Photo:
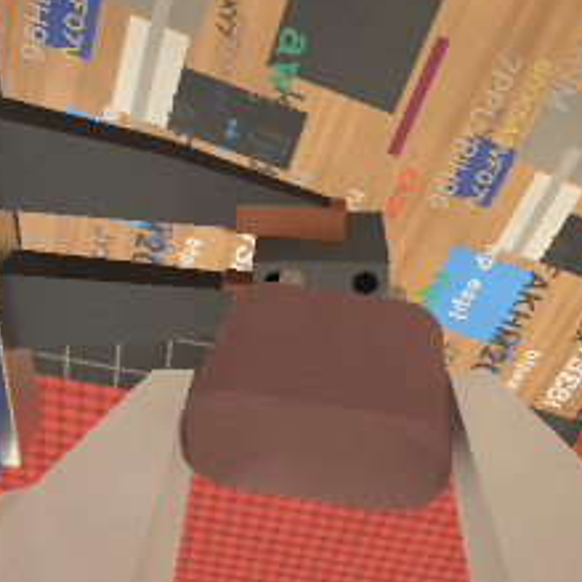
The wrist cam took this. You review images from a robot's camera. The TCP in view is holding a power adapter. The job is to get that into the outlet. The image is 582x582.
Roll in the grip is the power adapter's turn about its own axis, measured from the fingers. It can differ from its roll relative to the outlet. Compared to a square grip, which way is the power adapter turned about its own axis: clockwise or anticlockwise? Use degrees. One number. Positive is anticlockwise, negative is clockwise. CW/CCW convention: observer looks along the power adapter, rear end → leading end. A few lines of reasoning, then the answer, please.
Across its leading end, its midline runs from [280, 277] to [406, 296]
Square in the fingers, that would run from [280, 284] to [407, 289]
So it's rolled about 6° clockwise
=> -6
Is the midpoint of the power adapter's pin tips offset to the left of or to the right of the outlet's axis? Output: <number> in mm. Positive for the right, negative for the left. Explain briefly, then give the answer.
Leading end at [343, 287], outlet at [321, 283]
Gap along the axis ≈ 22.9 mm
Pushed straight in, it lands at [340, 232]
Its miss has a component of 20.9 px to the right
Scale that way ≈ 4.75 px/mm
Offset = 20.9 / 4.75 = 4.4 mm
=> 4.4
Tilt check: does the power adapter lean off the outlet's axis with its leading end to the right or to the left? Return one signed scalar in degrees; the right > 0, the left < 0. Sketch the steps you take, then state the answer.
Leading end at [343, 287]
50 mm back along its center line: [312, 457]
If it were straight, that would be at [352, 478]
The difference has a component of 39.4 px to the left
At about 7.92 px/mm, that's 39.4 / 7.92 = 5.0 mm
Its rear end leans asin(5.0 / 50) = 6° that way, so its leading end points to the right
=> 6
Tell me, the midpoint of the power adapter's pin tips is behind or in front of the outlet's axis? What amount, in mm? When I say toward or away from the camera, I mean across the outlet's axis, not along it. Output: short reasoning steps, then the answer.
Leading end at [343, 287], outlet at [321, 283]
Gap along the axis ≈ 22.9 mm
Pushed straight in, it lands at [340, 232]
Its miss has a component of 49.8 px toward the viewer
Scale that way ≈ 4.29 px/mm
Offset = 49.8 / 4.29 = 11.6 mm
=> 11.6 mm in front
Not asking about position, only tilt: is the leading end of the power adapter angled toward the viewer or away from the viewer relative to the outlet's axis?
away
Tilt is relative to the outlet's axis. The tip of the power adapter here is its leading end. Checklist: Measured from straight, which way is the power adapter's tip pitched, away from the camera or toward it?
The tip is pitched 4° away from the camera.
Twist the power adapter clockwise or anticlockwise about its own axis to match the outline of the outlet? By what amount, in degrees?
6 deg anticlockwise
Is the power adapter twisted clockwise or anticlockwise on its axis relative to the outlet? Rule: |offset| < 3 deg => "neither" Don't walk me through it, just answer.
clockwise
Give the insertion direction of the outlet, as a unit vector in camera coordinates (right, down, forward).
[0.00, -0.58, 0.82]
